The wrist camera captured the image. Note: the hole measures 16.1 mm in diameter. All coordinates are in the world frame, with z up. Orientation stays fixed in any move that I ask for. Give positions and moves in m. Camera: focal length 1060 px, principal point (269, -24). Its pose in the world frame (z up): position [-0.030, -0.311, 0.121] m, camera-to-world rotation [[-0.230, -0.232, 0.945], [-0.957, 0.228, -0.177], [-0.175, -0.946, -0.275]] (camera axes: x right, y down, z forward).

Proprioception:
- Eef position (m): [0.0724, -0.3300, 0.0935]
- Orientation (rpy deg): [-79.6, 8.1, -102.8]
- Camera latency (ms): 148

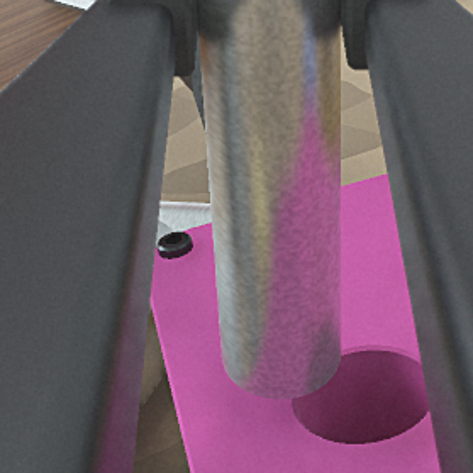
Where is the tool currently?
[0.0724, -0.3300, 0.0935]

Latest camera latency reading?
148 ms

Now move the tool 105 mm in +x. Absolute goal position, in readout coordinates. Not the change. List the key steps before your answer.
Now at [0.0724, -0.3300, 0.0935]
Move by [0.1050, 0.0000, 0.0000]
x: 0.0724 + 0.1050 = 0.1774
y: -0.3300 + 0.0000 = -0.3300
z: 0.0935 + 0.0000 = 0.0935
Answer: [0.1774, -0.3300, 0.0935]
